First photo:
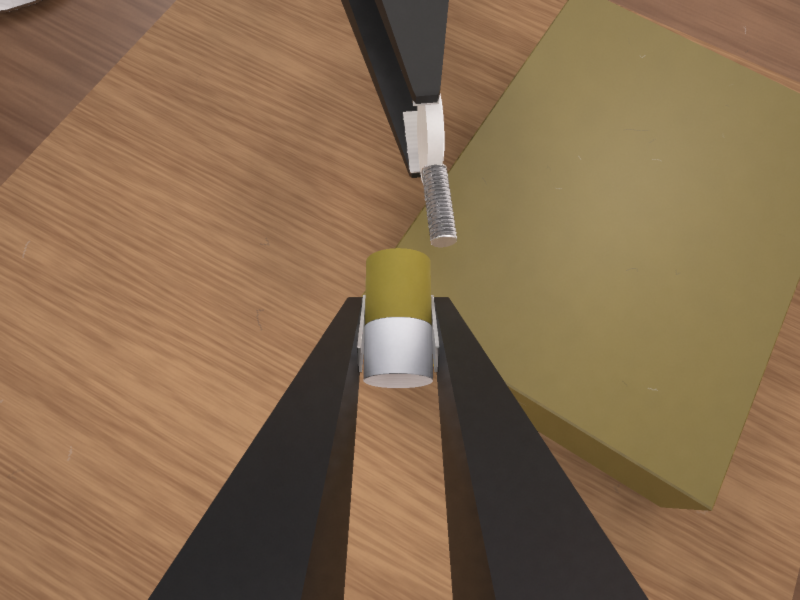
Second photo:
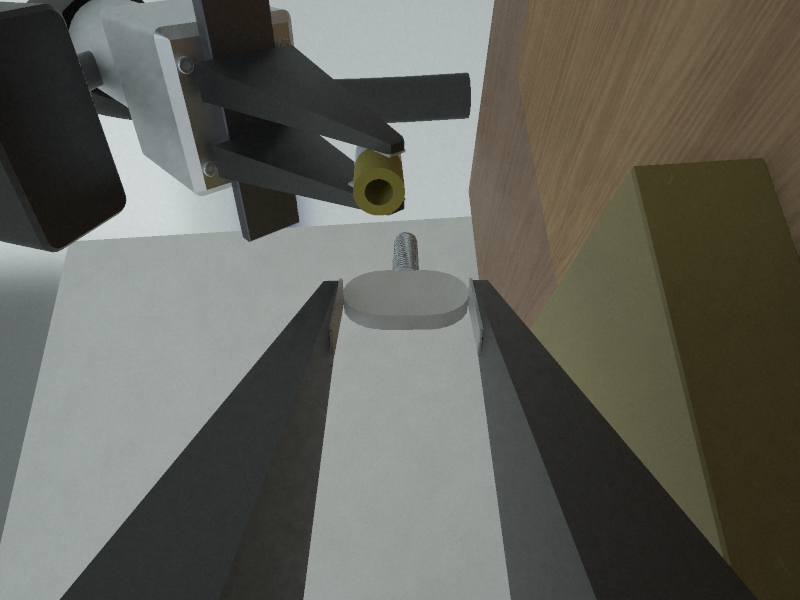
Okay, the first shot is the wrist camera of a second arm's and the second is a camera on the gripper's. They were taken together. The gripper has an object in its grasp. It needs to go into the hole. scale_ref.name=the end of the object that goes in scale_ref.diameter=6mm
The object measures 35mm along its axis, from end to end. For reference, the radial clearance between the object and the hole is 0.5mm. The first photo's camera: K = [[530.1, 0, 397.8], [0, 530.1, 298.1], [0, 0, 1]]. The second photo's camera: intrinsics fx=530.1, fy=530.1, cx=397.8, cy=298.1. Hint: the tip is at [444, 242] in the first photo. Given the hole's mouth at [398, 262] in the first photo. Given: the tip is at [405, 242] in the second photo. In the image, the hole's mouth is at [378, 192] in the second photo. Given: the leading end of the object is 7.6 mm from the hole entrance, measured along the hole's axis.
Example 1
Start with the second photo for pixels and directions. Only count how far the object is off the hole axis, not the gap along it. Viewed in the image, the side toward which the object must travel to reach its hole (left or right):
Left
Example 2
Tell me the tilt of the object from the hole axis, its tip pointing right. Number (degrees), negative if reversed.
3
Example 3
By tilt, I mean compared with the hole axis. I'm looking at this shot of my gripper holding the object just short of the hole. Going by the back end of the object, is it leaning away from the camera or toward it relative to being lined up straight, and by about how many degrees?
Toward the camera, 6°
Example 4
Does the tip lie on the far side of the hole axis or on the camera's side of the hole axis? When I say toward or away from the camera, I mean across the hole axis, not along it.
Far side
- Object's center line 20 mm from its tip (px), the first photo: [433, 161]
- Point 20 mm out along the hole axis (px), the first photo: [398, 176]
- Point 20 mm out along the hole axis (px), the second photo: [379, 233]
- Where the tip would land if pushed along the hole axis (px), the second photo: [404, 226]
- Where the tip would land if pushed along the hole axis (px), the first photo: [445, 274]
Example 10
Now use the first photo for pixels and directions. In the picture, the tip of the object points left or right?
right
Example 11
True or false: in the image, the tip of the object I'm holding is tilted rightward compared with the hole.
True
